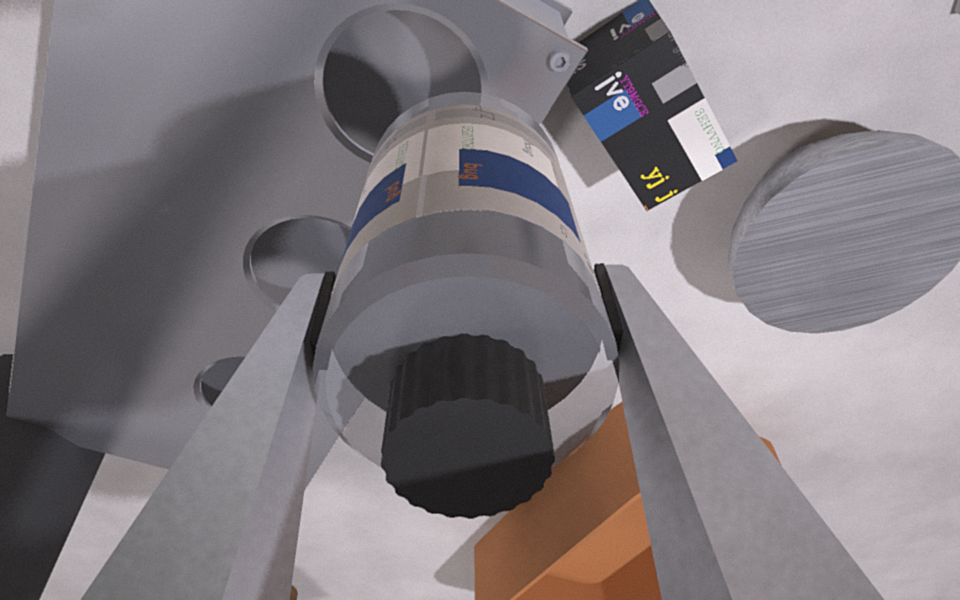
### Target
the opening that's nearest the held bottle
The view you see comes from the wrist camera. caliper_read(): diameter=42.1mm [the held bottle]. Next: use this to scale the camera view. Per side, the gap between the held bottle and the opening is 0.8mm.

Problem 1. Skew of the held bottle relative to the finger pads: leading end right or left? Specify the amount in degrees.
right, 1°
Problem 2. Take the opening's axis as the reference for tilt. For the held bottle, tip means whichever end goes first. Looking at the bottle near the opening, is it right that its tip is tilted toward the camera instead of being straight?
No
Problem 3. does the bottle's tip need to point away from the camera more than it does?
no
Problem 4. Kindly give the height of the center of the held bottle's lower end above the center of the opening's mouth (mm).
46.1 mm
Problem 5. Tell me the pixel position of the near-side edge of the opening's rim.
x=406, y=12
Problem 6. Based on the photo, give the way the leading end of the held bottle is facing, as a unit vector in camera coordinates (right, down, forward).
[-0.02, -0.56, 0.83]
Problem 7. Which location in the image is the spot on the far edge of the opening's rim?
x=399, y=164
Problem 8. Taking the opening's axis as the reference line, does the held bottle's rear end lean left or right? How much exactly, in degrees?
left, 1°
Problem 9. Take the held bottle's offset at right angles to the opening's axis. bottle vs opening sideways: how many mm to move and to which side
17.2 mm, left
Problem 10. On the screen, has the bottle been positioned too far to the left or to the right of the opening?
It has been positioned too far to the right.
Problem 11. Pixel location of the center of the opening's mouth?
x=402, y=94
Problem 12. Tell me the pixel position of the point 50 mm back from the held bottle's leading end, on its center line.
x=466, y=312
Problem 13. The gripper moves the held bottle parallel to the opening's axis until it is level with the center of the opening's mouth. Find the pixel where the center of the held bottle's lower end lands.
x=465, y=96
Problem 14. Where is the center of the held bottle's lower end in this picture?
x=465, y=183
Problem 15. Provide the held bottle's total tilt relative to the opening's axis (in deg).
7°
